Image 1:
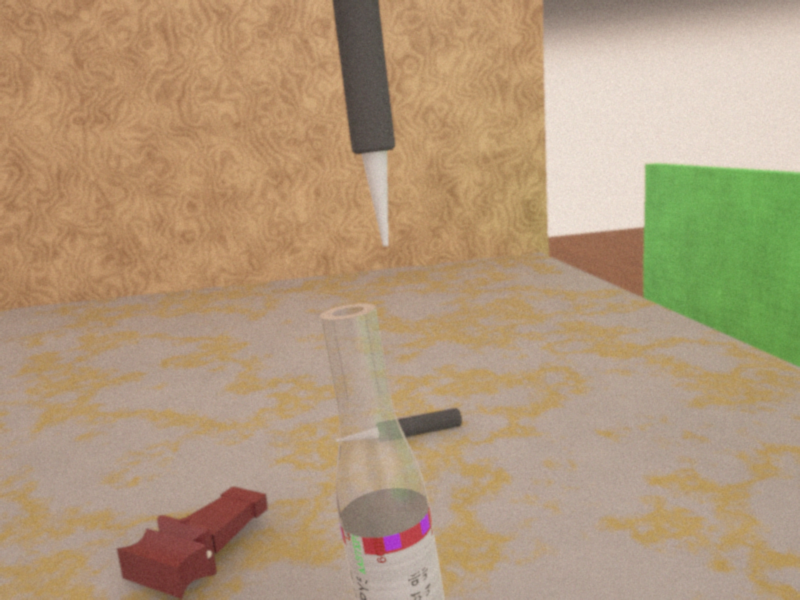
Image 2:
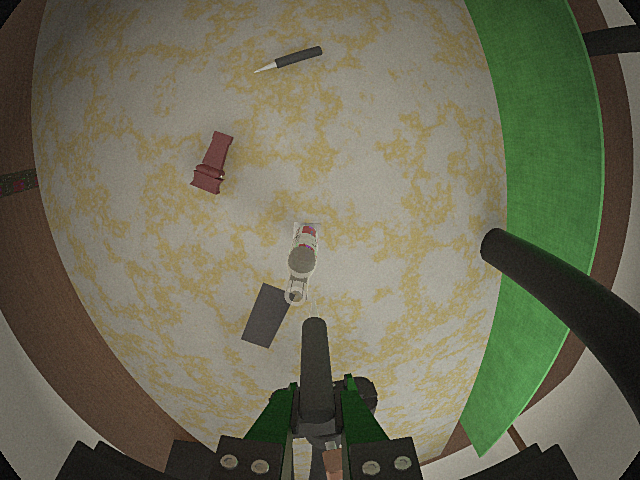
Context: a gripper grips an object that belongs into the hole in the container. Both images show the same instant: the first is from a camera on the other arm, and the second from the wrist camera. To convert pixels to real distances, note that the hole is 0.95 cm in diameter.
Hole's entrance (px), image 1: (347, 311)
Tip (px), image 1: (385, 245)
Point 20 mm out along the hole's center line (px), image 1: (335, 242)
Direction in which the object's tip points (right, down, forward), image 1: [0.12, 0.97, 0.20]
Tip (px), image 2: (313, 299)
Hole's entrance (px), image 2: (295, 296)
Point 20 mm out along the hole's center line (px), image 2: (292, 313)
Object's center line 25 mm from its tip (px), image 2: (314, 323)
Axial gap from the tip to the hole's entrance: 16.0 mm
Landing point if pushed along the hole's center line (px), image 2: (314, 286)
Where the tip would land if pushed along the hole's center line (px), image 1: (394, 298)

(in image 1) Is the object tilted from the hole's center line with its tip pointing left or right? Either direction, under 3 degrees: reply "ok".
ok

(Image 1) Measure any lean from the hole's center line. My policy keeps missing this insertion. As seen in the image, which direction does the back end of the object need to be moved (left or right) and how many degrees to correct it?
Left, 2 degrees

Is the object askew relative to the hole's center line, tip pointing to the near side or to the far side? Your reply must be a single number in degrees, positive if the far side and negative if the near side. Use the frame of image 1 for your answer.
-1

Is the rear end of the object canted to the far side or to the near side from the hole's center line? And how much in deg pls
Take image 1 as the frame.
1 degree to the far side

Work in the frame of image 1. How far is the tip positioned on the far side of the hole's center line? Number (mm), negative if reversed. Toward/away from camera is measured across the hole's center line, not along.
6.1

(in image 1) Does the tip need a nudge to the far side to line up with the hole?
No

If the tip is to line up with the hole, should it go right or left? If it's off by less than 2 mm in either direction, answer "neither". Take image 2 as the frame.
Left

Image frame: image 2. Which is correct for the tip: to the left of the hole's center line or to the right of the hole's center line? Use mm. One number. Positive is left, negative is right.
-11.8
